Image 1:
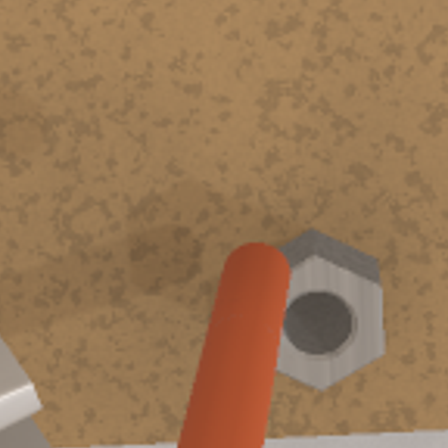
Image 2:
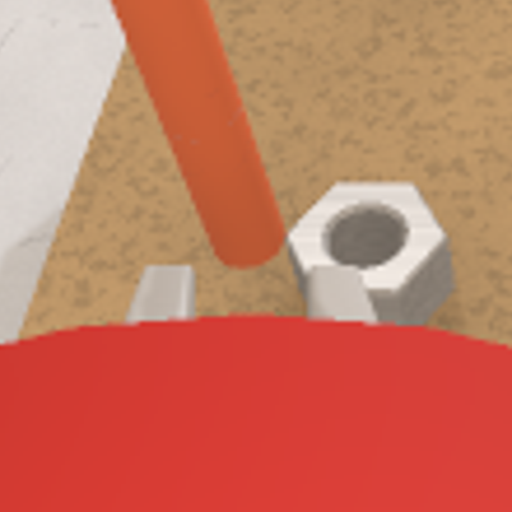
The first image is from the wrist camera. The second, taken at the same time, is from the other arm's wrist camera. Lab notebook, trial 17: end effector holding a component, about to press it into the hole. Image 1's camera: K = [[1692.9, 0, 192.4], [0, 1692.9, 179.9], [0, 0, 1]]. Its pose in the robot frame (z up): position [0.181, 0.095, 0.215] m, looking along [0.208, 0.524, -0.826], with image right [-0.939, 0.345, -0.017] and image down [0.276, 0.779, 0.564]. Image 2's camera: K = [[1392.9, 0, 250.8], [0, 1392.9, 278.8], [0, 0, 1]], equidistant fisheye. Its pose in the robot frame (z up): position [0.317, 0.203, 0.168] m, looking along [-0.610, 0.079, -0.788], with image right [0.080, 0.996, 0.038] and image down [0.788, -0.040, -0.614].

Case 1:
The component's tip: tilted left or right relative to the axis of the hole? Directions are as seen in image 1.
right
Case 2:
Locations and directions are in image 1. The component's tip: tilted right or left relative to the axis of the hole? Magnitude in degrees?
right, 5°
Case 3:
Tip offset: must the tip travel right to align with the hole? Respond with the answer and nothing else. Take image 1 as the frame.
yes
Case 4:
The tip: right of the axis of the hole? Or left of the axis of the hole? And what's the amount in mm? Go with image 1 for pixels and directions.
left, 7.4 mm
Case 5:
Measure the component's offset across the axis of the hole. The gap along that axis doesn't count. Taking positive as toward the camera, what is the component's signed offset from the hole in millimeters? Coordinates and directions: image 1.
+10.8 mm
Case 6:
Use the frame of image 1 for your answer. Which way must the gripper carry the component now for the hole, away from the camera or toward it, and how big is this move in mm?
Away from the camera, 10.8 mm.
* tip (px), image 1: (256, 273)
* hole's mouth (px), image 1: (317, 325)
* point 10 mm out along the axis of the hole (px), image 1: (320, 360)
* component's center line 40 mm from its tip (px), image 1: (223, 431)
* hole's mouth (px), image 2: (364, 235)
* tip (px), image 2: (248, 238)
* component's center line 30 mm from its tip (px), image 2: (177, 48)
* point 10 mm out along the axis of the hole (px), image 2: (351, 175)
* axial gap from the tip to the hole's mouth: 7.4 mm
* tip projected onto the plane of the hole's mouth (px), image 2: (261, 281)
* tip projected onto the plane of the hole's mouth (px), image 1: (256, 250)
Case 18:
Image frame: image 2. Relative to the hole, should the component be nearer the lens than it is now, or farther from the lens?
Farther
